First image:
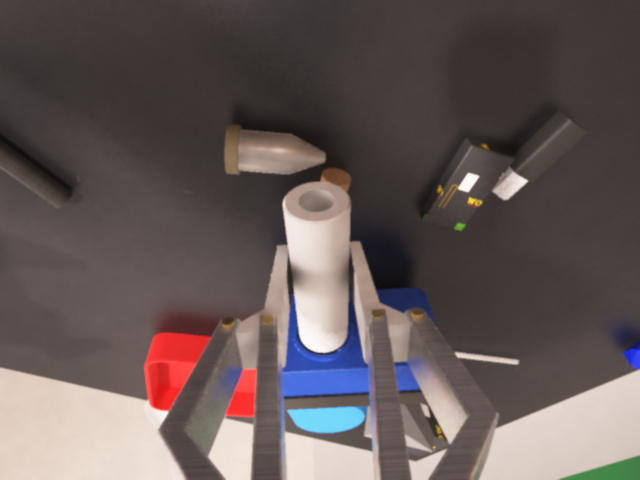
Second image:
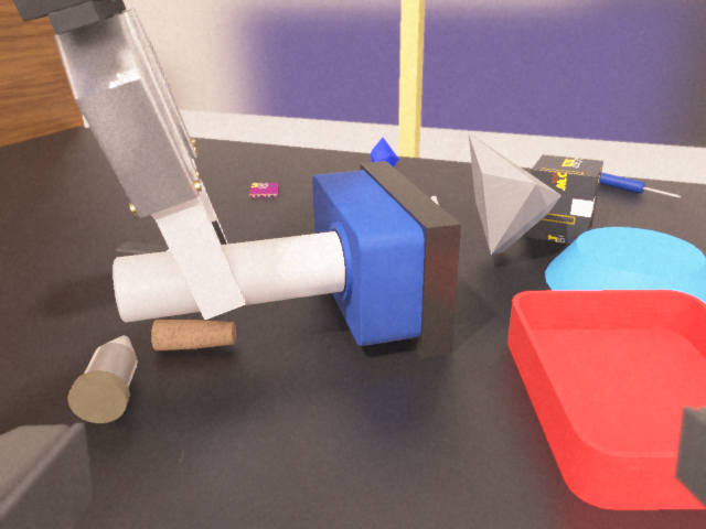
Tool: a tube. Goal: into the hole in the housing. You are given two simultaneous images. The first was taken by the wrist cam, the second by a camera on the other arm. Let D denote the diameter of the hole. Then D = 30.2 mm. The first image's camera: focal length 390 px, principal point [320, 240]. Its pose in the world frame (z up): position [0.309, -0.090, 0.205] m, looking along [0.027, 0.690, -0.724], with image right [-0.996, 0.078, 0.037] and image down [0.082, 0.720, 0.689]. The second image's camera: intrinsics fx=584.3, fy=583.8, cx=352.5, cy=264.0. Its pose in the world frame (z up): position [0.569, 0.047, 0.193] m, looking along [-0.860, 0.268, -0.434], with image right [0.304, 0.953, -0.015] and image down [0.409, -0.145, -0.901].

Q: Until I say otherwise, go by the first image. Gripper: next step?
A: It's lined up and straight, so guide it straight in.
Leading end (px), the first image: [323, 330]
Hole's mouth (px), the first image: [323, 330]
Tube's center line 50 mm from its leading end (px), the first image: [320, 277]
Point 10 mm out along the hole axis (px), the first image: [323, 321]
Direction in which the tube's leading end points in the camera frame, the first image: [0.04, 0.72, 0.69]
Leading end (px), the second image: [337, 261]
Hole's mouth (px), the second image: [337, 261]
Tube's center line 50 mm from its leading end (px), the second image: [235, 275]
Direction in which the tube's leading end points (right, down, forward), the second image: [0.96, -0.13, 0.23]
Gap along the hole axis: 0.2 mm
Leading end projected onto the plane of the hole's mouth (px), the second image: [337, 261]
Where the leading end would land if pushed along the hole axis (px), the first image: [323, 330]
